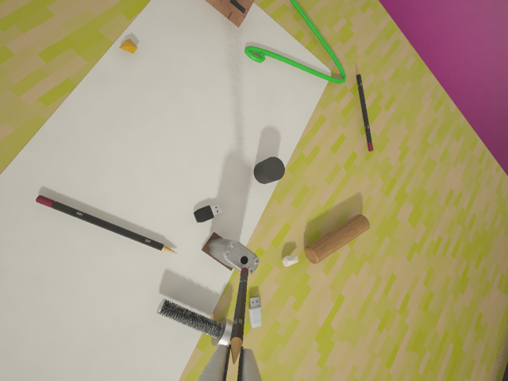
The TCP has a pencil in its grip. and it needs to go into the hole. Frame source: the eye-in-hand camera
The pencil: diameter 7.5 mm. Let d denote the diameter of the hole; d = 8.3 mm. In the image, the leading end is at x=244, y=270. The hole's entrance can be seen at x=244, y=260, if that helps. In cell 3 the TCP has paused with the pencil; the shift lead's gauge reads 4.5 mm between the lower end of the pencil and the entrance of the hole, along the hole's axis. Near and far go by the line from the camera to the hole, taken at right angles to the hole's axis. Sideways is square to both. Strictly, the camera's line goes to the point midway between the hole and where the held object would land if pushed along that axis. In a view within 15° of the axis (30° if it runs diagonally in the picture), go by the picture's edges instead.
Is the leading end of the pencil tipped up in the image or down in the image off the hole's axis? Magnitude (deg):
Up, 15 degrees
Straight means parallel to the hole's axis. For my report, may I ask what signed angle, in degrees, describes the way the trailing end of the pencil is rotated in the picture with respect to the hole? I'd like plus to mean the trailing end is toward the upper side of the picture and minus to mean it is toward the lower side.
-15°
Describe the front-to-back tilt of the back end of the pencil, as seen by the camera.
Leaning toward the camera
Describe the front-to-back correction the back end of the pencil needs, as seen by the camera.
Leaning away from the camera
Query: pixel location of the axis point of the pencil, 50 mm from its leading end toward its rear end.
x=242, y=289
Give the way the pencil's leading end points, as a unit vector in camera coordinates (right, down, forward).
[0.00, 0.00, 1.00]
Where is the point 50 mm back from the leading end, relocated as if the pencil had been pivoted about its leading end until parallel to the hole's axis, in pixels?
x=267, y=280
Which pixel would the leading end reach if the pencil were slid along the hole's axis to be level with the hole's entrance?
x=243, y=270
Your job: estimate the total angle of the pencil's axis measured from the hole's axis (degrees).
24 degrees
